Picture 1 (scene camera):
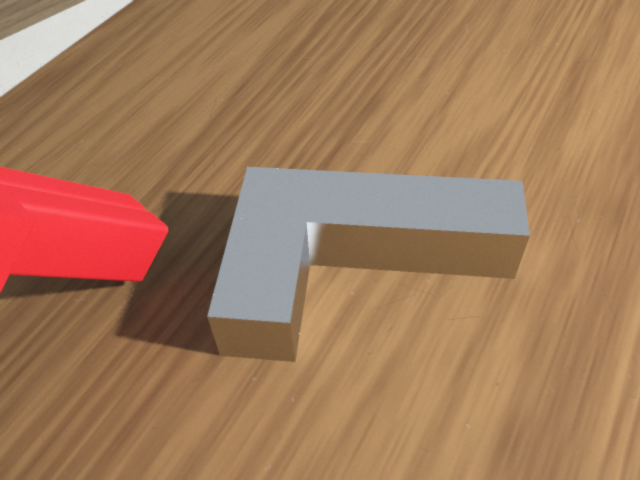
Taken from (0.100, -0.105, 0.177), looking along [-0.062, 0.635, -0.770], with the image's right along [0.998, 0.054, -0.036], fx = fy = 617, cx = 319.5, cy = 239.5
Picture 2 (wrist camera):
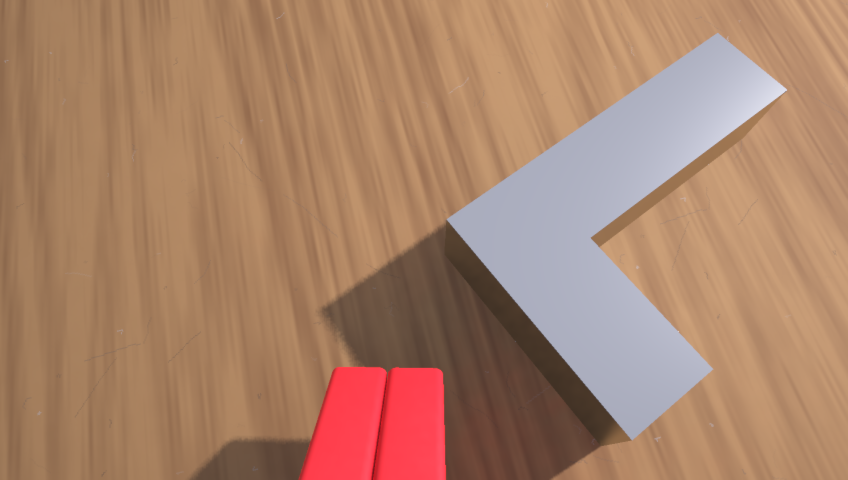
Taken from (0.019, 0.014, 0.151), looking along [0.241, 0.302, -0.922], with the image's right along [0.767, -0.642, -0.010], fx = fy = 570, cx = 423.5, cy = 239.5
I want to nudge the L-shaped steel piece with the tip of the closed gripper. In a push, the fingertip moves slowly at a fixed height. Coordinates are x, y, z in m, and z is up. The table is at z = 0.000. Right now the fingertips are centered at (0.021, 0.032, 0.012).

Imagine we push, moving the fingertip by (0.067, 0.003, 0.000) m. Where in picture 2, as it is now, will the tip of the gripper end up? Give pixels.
(580, 230)

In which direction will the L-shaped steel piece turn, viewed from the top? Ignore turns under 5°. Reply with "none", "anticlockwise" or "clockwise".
none
